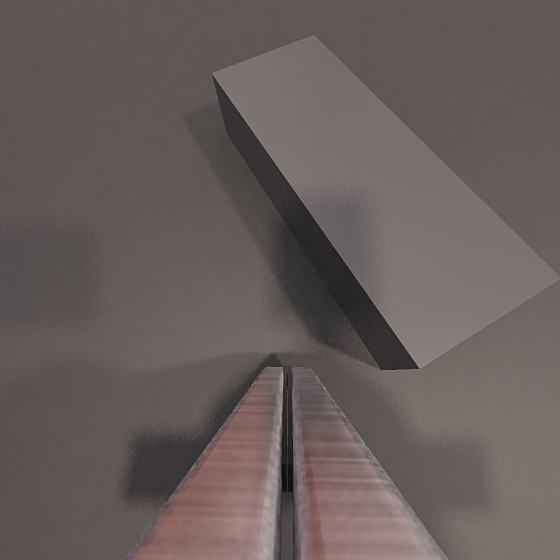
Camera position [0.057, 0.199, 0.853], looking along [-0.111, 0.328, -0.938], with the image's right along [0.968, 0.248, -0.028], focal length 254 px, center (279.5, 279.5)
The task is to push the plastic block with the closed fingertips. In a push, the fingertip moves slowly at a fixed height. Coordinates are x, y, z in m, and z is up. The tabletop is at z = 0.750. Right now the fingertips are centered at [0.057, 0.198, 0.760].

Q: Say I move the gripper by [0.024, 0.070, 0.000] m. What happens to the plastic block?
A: It slides, and turns counterclockwise by about 25° (seen from above).

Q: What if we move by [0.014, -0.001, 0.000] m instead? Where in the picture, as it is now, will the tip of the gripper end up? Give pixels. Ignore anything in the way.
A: [328, 391]
